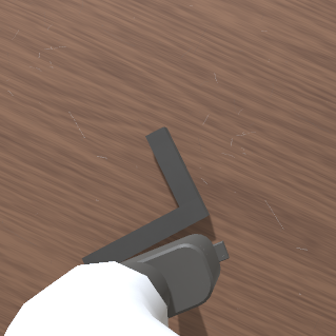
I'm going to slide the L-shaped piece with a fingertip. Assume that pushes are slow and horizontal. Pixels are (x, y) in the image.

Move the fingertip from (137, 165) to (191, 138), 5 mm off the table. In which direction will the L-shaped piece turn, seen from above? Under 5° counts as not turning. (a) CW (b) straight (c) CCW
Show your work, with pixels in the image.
In the image, it goes mostly right.
The center of mass is at (157, 208).
The push's line passes above the center of mass.
Pushing right, above the center of mass, turns it clockwise.
Answer: a
